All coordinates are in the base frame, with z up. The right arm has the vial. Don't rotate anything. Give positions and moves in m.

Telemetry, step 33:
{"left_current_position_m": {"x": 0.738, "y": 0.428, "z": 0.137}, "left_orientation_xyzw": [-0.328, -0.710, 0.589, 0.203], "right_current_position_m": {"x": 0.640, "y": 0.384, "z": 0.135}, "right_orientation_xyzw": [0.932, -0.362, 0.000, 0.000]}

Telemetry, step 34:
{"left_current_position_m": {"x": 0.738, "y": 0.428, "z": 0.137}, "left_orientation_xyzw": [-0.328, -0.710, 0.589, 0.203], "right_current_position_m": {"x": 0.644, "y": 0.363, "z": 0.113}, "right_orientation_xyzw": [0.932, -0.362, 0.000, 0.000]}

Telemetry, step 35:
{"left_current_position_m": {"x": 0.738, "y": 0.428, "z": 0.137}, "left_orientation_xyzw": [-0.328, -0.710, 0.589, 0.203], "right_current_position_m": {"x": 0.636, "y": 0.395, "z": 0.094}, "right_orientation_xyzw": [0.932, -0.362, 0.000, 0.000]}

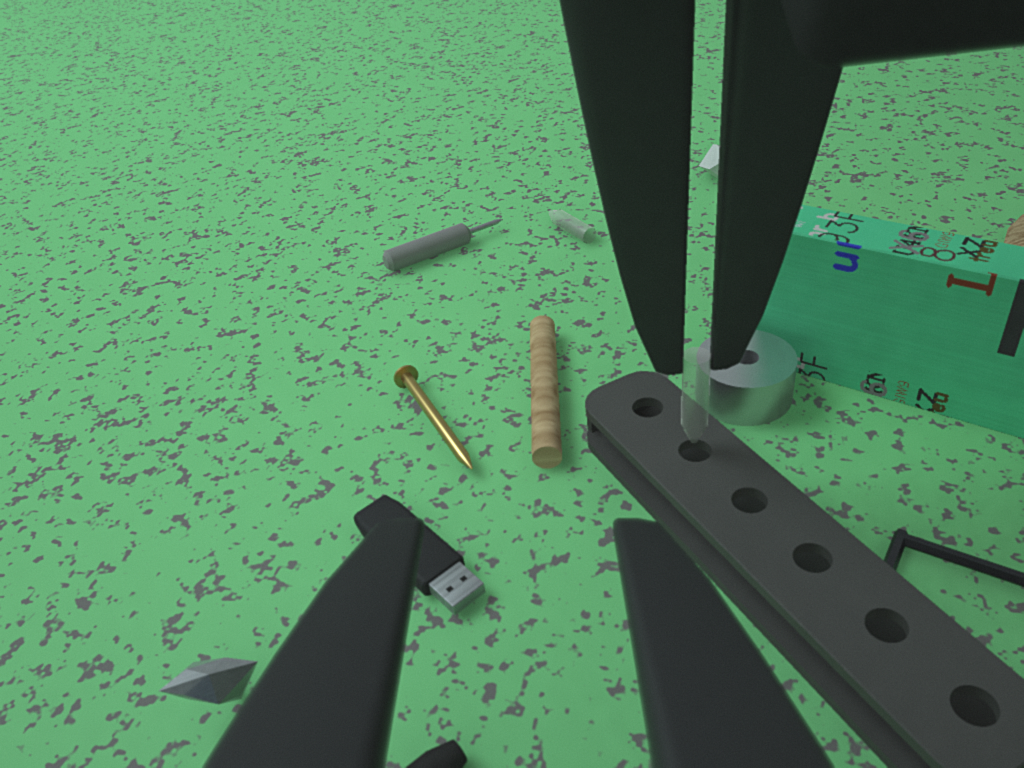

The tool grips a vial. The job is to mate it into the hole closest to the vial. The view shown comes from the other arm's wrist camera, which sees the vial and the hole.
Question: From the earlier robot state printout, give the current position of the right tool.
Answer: {"x": 0.636, "y": 0.395, "z": 0.094}
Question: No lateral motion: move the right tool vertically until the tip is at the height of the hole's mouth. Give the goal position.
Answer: {"x": 0.636, "y": 0.395, "z": 0.091}
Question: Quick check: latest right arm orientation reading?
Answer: [0.932, -0.362, 0.000, 0.000]
